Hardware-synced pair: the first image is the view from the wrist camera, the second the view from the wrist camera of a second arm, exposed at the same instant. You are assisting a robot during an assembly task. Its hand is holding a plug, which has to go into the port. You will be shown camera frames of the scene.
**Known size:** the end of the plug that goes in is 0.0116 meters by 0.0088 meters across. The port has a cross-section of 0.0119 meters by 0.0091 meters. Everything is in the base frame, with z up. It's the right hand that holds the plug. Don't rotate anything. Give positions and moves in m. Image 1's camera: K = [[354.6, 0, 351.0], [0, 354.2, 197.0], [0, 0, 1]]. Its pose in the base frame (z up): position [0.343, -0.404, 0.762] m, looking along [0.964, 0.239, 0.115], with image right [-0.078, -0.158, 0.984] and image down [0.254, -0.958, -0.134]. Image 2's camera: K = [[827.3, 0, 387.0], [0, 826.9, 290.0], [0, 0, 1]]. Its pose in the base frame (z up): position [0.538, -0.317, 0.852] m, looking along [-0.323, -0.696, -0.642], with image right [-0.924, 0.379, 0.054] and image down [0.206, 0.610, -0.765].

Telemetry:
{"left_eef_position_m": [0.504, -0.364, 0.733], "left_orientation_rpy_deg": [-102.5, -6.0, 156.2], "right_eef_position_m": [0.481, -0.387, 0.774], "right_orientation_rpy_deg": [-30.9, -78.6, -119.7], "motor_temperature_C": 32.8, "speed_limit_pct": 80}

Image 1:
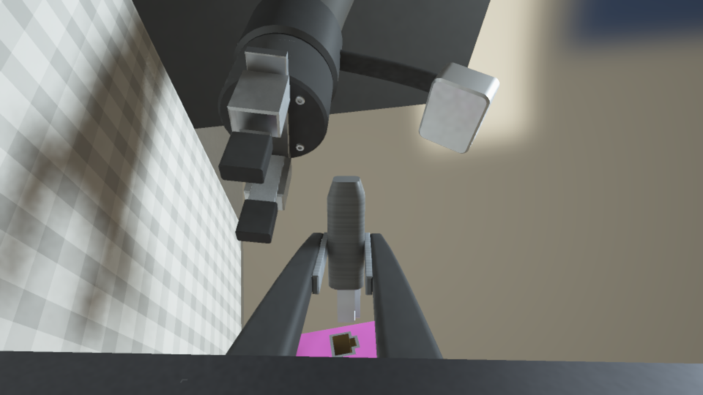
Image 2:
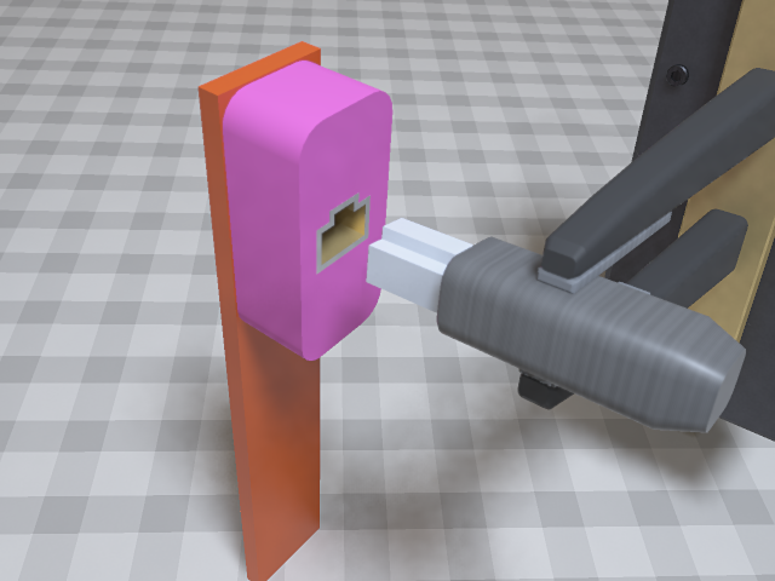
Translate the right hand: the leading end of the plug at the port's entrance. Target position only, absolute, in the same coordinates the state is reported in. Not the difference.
[0.485, -0.398, 0.771]
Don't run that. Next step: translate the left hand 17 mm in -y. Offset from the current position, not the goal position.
[0.000, -0.017, 0.000]
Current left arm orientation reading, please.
[-102.5, -6.0, 156.2]
